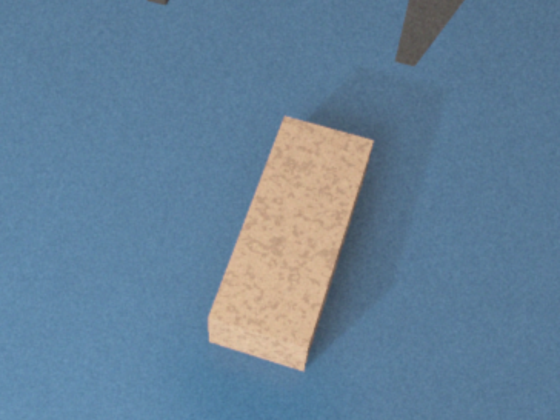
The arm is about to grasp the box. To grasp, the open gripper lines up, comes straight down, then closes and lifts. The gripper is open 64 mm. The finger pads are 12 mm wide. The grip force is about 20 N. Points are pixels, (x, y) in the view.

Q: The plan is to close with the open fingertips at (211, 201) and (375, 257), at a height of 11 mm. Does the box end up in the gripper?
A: Yes.
